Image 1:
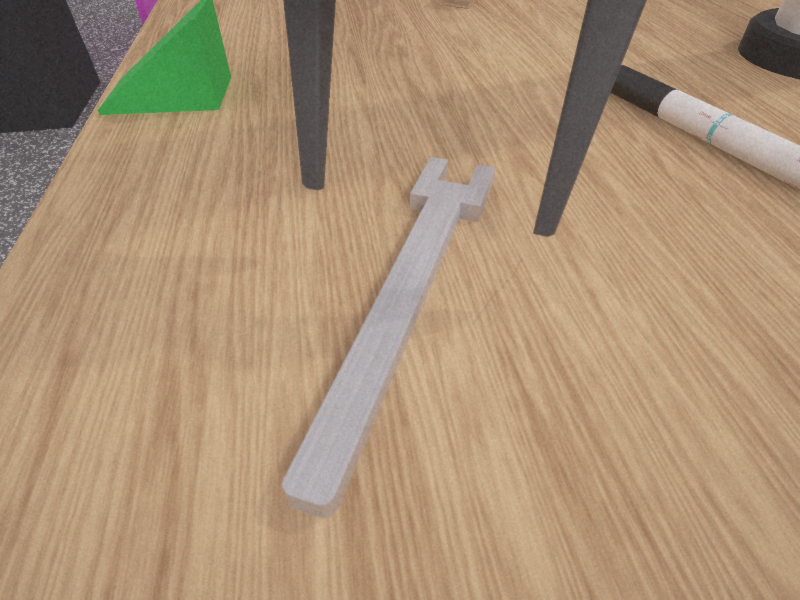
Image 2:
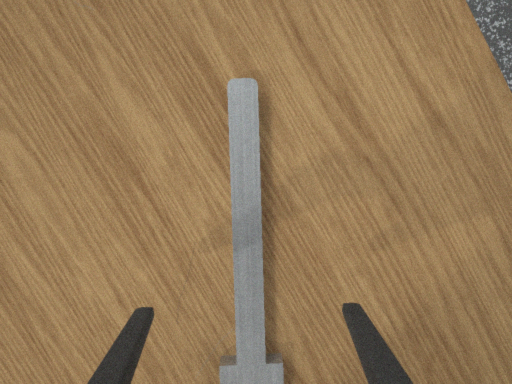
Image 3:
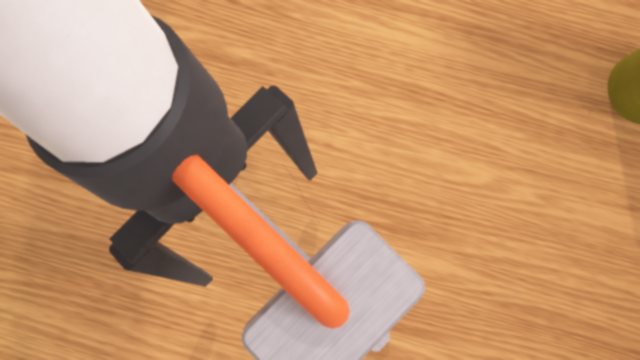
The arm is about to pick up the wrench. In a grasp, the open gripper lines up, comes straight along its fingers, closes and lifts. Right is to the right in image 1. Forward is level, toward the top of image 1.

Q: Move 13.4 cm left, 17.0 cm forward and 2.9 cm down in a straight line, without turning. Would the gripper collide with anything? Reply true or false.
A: true
